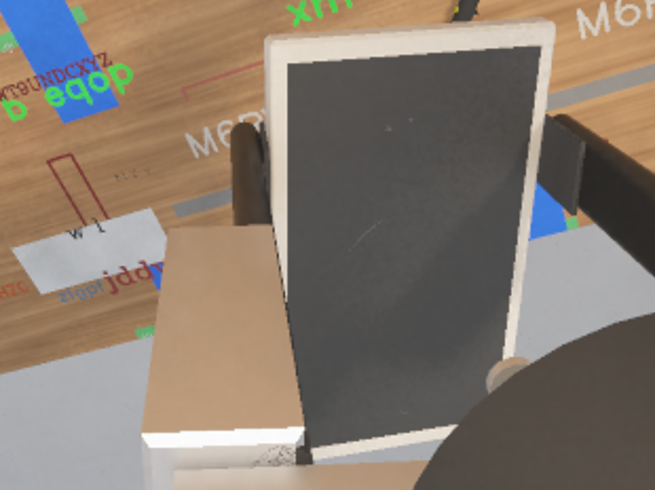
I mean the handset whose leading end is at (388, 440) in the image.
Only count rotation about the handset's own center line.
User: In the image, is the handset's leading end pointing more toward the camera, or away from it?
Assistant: Away
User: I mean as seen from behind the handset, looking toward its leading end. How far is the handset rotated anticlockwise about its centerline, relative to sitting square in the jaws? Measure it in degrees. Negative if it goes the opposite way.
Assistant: 9
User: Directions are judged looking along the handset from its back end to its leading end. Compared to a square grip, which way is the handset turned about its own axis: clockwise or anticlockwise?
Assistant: Anticlockwise
